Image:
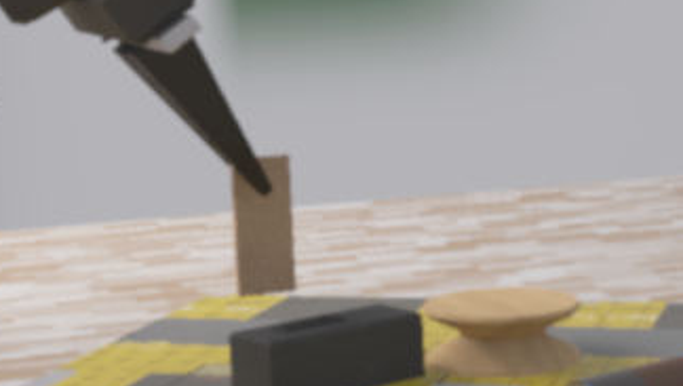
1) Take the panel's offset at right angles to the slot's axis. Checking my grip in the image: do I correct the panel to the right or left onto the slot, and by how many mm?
Right, 15 mm
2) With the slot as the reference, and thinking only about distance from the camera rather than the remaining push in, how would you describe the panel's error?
Further from the camera than the target
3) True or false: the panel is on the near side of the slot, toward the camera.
False
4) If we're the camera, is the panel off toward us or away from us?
away from us
